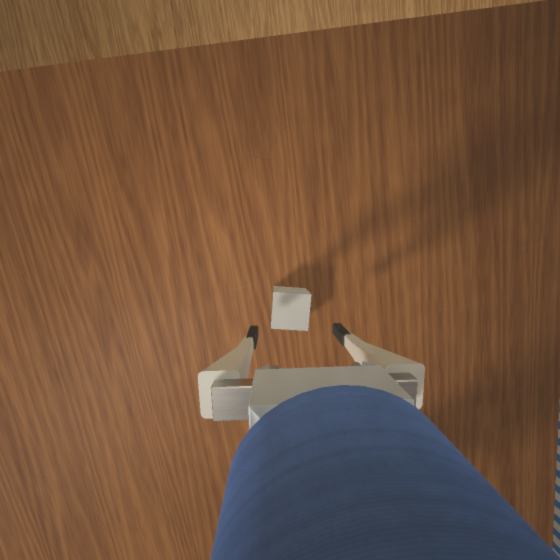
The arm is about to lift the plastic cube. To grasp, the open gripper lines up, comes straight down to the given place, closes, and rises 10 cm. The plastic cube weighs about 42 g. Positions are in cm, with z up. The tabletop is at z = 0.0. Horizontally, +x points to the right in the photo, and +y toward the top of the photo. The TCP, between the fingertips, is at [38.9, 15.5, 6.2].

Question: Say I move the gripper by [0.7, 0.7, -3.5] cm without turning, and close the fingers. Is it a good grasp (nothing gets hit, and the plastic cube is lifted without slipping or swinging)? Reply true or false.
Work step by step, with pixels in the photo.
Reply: Open fingertips: [268, 310] and [329, 308]
Their height above the table: 2.7 cm
Way in: clear.
The fingers overlap it by 0.9 cm from their tips.
Width at the pads: 3.5 cm
Once gripped, the pads press on it head-on.
Weight: about 42 g
Center of mass: [289, 306], 0.1 cm horizontally from the middle of where it's gripped
The pads can hold that.
Answer: true

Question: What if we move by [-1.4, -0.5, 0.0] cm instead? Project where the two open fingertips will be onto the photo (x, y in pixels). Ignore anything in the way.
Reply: [240, 336] and [314, 334]

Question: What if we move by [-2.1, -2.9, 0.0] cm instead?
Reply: [233, 364] and [306, 361]

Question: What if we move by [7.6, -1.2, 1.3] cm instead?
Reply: [356, 351] and [434, 348]

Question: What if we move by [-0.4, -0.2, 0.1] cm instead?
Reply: [253, 333] and [327, 331]

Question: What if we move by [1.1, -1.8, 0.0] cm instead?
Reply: [271, 351] and [344, 349]

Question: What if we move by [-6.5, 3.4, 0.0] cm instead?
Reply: [175, 290] and [252, 288]
